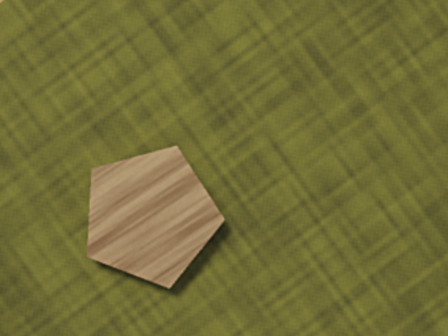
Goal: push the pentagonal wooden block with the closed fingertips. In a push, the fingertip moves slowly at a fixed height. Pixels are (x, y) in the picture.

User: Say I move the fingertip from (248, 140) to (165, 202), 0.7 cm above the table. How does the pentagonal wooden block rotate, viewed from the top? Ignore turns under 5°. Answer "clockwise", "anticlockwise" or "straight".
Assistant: straight
